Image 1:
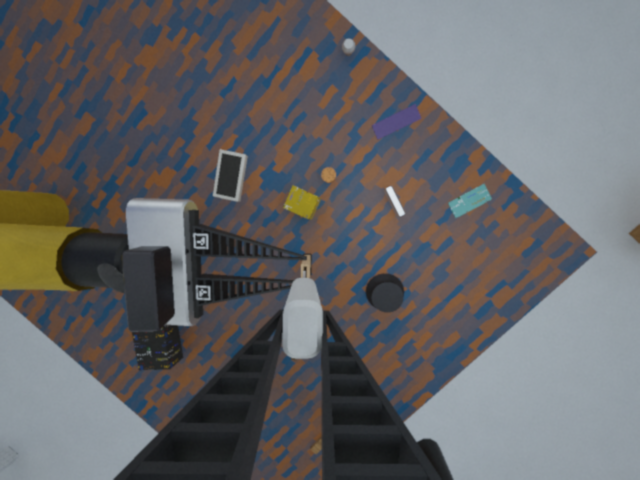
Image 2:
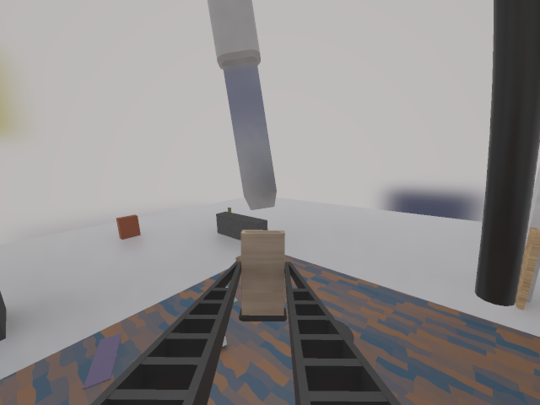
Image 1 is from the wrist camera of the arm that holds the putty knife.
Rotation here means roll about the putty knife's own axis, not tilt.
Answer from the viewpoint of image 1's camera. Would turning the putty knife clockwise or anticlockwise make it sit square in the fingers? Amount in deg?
0°
